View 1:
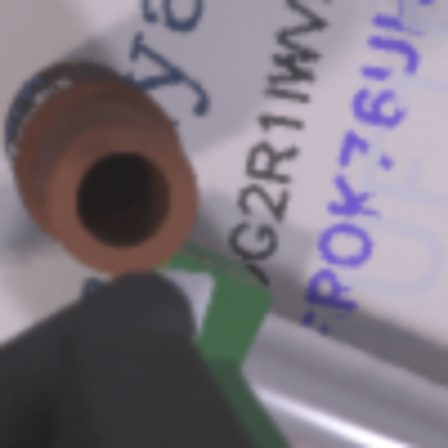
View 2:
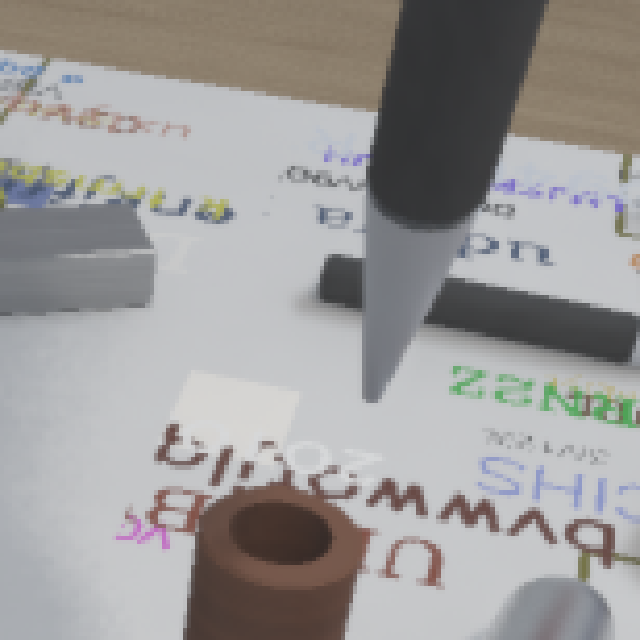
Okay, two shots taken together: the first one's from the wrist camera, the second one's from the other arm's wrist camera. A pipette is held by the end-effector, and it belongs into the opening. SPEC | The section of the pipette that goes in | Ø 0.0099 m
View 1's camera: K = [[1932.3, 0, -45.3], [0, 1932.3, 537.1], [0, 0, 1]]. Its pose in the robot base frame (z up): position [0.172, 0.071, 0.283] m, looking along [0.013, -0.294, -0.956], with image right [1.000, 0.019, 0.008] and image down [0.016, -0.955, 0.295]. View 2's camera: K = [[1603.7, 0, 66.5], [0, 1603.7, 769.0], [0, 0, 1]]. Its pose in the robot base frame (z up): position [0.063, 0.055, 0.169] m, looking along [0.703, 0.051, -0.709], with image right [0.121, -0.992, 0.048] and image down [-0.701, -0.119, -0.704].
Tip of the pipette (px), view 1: (203, 282)
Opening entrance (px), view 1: (123, 200)
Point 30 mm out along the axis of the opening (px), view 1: (152, 241)
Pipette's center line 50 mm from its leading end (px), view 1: (74, 374)
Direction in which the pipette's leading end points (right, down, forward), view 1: [0.32, -0.26, 0.91]
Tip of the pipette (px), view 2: (371, 395)
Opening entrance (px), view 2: (281, 532)
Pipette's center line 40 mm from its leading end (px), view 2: (463, 43)
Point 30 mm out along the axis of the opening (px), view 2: (331, 246)
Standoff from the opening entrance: 11.7 mm
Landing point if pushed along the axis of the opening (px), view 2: (350, 495)
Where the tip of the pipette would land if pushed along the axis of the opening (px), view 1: (189, 264)
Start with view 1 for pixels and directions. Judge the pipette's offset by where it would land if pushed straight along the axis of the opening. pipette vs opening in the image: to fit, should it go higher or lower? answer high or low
high
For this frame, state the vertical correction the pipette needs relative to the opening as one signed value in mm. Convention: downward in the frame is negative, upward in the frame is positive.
+6.9 mm
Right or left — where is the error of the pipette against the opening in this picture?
Right
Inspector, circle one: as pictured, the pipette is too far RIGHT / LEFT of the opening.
Right
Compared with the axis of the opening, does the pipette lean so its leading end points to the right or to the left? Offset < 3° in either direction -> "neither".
Right
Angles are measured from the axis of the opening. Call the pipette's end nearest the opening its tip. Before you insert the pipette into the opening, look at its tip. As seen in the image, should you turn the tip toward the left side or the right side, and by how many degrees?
The left side, 19 degrees
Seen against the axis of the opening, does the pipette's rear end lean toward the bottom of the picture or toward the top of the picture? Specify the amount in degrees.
Up, 1°
